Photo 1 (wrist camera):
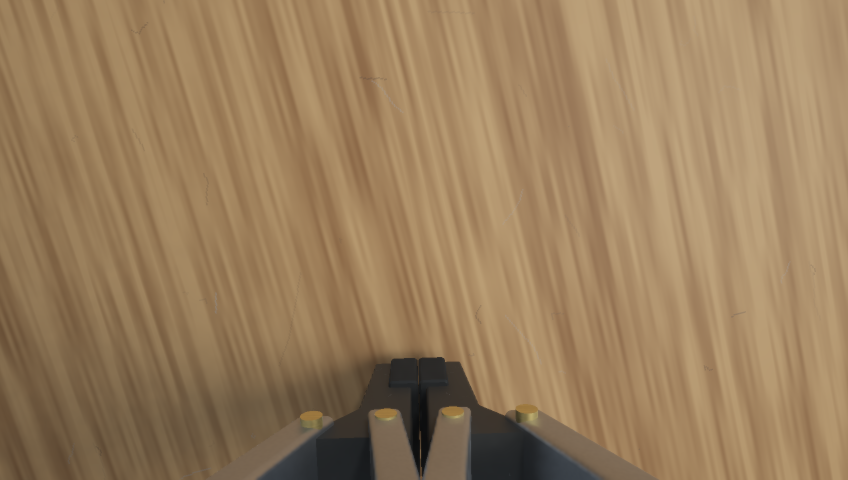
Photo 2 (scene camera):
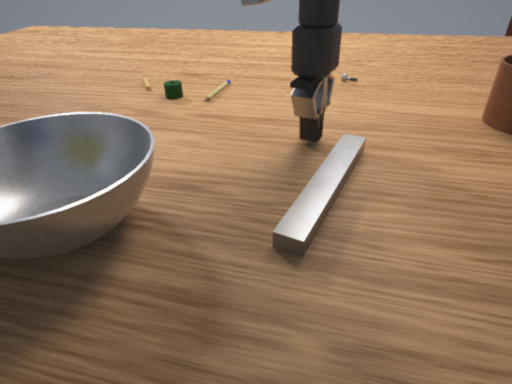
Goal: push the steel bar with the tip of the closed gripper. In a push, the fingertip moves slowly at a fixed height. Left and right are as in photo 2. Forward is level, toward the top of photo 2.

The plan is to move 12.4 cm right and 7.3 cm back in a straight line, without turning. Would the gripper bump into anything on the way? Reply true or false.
true
